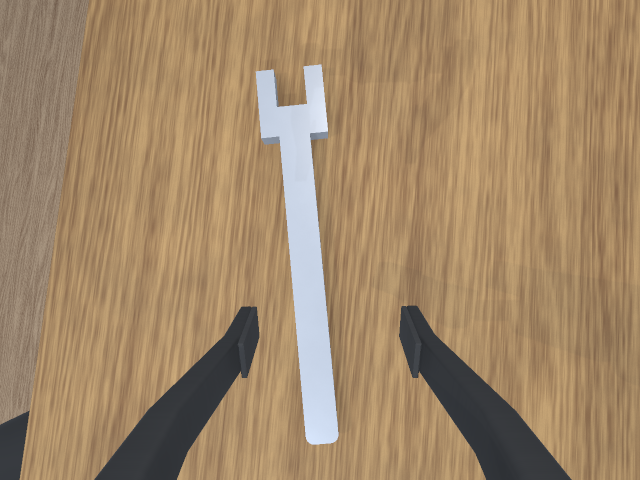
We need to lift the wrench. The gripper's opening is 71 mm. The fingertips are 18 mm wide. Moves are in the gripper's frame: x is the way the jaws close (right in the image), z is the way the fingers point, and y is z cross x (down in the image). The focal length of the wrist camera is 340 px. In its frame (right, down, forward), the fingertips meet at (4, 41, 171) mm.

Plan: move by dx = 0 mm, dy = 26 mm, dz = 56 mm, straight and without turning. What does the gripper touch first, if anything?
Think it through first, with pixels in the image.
Path of the gripper's tip: (328, 321) to (328, 306)
Height above the table: 103 mm to 40 mm
Nothing is in the way.
Answer: Nothing

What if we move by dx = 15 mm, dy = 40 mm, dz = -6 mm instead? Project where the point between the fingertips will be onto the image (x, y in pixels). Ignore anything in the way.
(357, 394)

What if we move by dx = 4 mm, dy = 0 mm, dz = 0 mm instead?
(337, 321)
